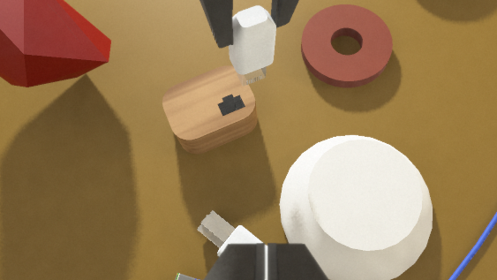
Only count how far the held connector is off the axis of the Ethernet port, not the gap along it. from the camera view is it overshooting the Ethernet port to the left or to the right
to the right

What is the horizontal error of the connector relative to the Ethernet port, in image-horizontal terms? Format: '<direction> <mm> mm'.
right 12.1 mm

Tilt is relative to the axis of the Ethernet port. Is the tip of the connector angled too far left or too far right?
Too far left

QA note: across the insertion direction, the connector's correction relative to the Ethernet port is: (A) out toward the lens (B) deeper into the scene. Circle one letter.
A

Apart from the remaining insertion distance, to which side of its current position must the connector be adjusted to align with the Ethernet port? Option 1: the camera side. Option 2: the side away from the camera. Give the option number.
1
